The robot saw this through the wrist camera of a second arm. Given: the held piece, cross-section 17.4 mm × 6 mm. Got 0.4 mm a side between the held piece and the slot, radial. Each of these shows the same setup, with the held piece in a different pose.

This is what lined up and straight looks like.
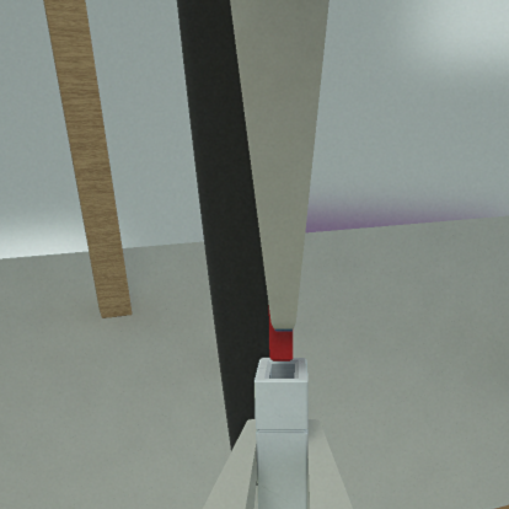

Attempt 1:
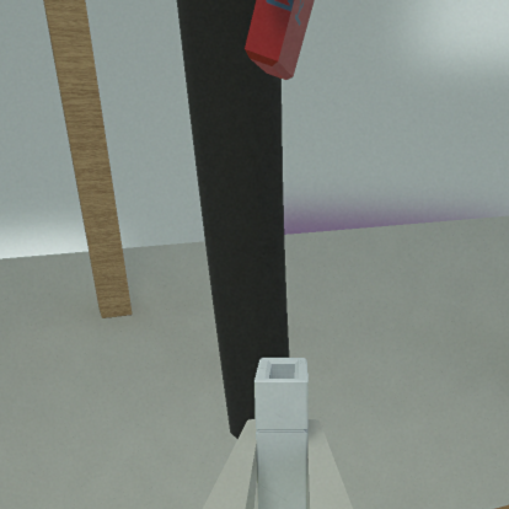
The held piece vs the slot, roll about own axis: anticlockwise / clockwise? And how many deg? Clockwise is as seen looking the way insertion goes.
8° clockwise

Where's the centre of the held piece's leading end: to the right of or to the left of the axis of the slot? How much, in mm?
2.1 mm left

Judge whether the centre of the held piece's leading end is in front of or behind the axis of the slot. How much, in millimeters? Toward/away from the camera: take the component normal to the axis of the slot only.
32.7 mm in front

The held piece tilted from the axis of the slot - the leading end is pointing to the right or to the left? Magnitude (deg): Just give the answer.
18° left

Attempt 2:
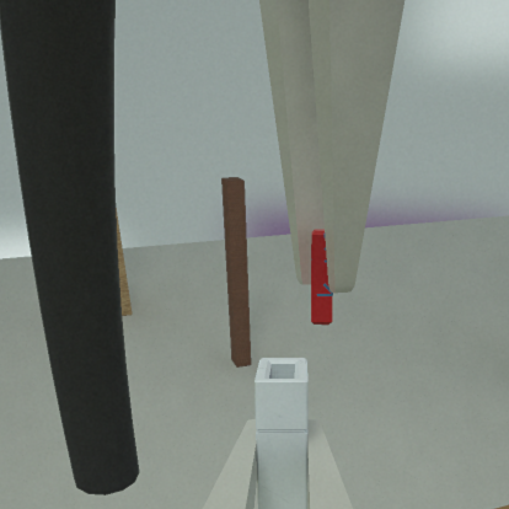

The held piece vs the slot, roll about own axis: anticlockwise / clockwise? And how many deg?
1° clockwise

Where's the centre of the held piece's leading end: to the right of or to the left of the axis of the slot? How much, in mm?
11.0 mm right

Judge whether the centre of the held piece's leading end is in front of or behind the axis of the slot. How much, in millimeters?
16.8 mm behind

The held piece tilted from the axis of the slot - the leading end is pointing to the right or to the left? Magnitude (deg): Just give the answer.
0°

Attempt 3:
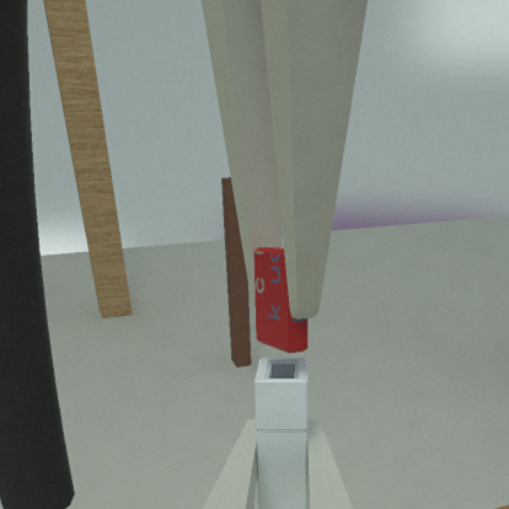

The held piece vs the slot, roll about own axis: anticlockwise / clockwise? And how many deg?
31° anticlockwise

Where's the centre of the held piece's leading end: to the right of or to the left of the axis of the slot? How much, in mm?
0.2 mm left

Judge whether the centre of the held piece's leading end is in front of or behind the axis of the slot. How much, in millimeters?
3.1 mm in front

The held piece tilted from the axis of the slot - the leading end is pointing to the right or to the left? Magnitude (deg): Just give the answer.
0°

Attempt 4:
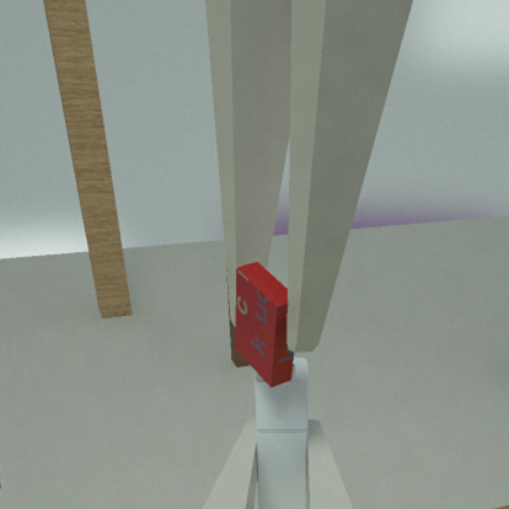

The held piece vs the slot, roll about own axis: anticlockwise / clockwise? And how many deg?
35° anticlockwise

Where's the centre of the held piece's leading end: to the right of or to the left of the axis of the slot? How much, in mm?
5.3 mm left

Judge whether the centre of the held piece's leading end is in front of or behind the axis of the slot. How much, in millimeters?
11.8 mm in front

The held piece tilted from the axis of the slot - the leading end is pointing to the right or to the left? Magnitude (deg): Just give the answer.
4° left

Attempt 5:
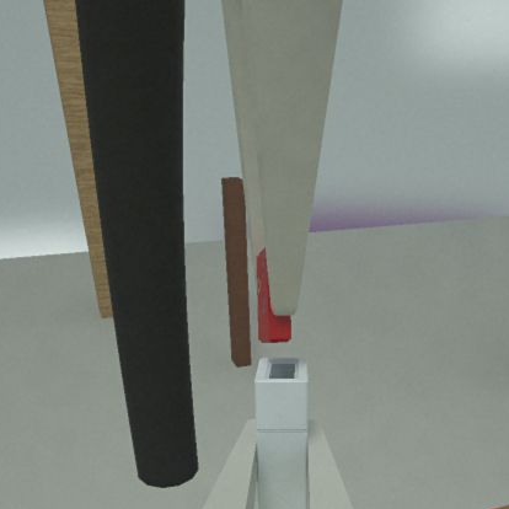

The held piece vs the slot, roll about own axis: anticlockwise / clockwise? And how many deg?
13° anticlockwise

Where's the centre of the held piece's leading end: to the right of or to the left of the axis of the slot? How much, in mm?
2.2 mm left

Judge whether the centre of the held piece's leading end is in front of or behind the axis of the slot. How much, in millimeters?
2.2 mm behind

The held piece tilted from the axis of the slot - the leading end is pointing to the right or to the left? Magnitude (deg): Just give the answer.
0°

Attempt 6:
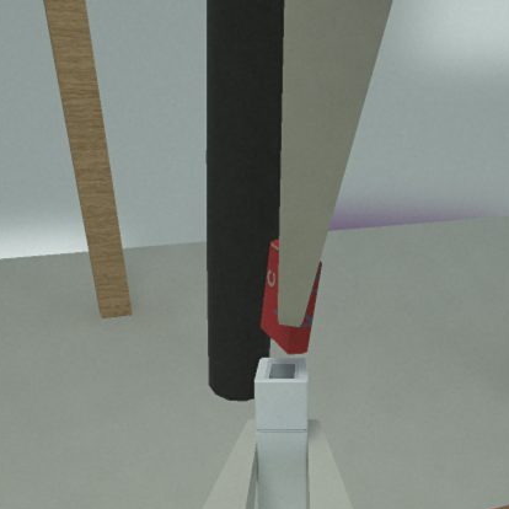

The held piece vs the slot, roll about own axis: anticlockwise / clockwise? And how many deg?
27° anticlockwise

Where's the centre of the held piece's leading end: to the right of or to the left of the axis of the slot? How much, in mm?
0.2 mm right

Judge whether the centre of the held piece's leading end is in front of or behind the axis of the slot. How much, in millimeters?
0.1 mm in front

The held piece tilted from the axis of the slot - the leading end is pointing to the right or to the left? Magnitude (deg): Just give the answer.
8° left

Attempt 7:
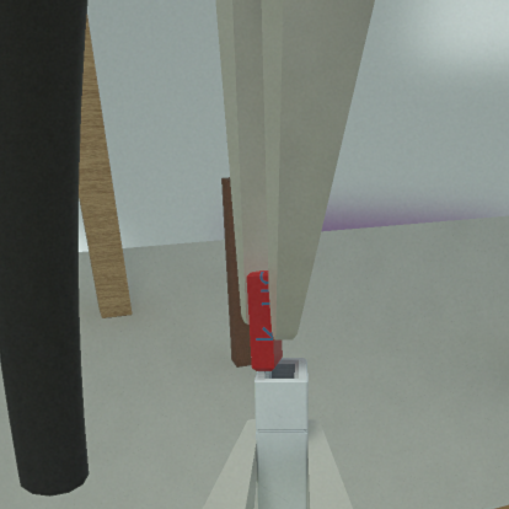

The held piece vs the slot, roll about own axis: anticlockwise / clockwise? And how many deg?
6° clockwise

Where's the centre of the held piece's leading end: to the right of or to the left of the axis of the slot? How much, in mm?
3.9 mm left

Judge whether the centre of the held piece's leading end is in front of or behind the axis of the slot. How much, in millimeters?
0.4 mm behind

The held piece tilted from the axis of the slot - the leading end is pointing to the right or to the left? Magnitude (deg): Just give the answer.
2° right
